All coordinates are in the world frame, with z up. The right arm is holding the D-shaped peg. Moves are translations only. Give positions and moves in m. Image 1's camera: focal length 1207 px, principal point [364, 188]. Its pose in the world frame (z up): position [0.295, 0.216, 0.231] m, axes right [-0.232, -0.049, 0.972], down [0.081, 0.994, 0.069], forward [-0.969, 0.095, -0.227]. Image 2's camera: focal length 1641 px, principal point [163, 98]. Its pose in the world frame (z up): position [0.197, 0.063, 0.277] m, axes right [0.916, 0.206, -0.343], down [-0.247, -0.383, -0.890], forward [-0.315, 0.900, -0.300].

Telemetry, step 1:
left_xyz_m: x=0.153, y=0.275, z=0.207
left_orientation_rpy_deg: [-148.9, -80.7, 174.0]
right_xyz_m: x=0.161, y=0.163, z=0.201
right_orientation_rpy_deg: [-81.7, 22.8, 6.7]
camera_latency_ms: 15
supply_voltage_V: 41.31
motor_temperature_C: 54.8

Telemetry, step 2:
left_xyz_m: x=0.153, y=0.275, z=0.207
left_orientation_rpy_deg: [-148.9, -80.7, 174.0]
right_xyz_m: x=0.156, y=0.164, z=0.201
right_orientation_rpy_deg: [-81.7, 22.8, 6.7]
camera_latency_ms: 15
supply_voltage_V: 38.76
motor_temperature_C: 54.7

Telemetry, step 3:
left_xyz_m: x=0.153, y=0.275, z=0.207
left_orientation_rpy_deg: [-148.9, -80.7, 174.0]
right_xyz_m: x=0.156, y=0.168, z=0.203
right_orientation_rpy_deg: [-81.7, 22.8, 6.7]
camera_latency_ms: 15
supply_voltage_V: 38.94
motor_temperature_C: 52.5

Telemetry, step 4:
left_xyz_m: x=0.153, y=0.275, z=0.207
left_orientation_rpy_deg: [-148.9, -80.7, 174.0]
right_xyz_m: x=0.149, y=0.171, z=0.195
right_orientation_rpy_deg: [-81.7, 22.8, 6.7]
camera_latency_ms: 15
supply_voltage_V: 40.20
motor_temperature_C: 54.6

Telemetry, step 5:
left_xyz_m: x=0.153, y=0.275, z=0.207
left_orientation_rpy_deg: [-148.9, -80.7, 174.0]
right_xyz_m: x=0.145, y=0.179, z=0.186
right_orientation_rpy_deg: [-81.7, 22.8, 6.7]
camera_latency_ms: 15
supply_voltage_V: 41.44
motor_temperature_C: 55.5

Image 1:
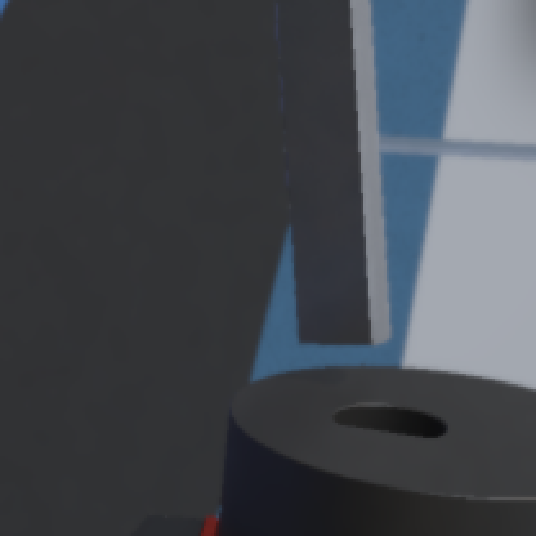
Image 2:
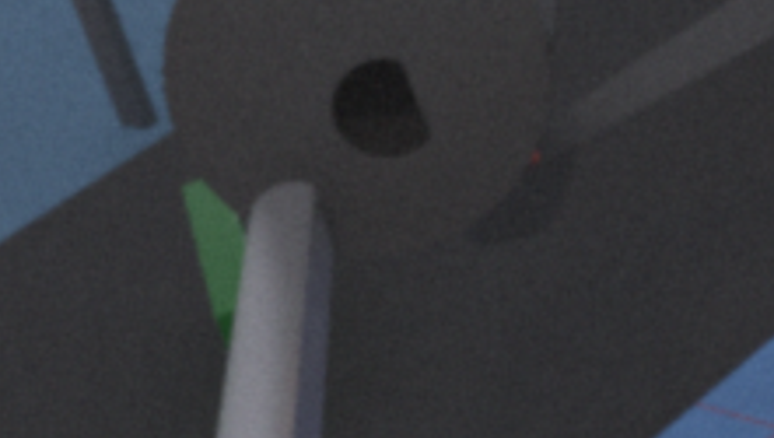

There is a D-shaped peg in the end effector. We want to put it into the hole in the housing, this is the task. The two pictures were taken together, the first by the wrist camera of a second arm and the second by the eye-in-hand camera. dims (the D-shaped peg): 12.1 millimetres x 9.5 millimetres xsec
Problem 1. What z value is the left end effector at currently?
0.207
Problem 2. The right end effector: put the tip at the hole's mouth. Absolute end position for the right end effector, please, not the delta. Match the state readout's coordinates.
x=0.159, y=0.185, z=0.196
